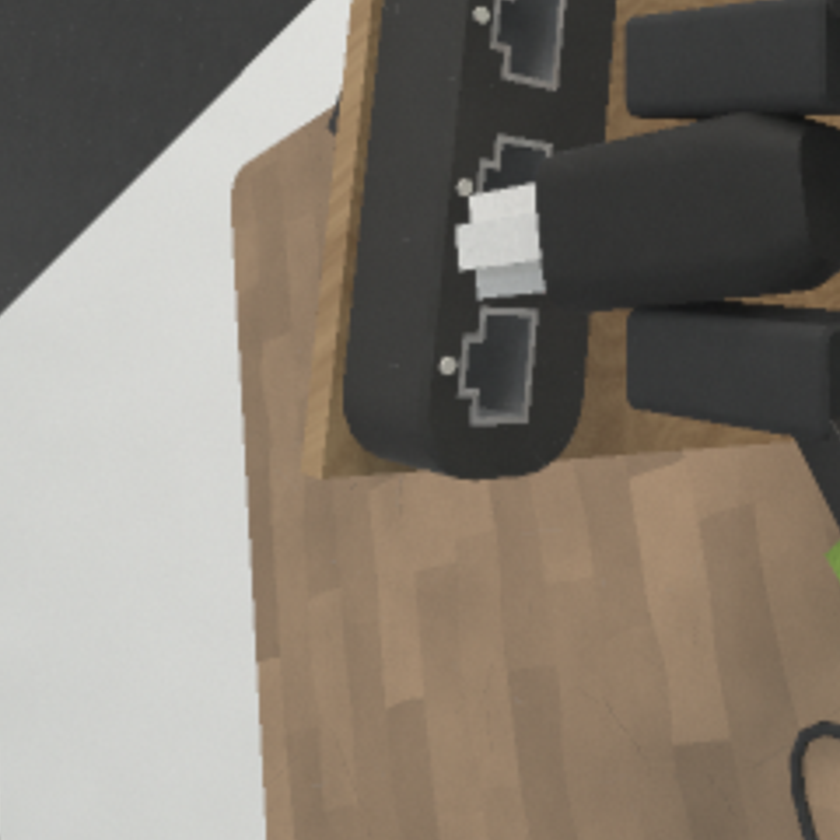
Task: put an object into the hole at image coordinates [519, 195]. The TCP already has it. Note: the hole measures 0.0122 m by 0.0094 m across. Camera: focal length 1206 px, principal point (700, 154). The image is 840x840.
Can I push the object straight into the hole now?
No. Tilt the object's rear end 8 deg toward the bottom of the picture, pivoting on its leading end. Turn it 7 deg clockwise, as seen from its rear end. Move the object 6 mm toward the top of the picture and 8 mm to the far side. Then guide it straight in.
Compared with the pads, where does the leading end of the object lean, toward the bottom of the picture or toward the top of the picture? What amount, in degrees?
Down, 8 deg
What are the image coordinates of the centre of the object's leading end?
(494, 246)
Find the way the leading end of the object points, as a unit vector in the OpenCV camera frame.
[-0.75, 0.15, 0.64]
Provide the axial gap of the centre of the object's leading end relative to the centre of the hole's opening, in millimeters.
6 mm
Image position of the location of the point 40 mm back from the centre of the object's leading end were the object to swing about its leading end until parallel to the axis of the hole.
(768, 261)
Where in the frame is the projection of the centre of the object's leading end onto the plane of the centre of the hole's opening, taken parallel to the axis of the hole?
(464, 244)
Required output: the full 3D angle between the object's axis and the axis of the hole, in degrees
8 deg
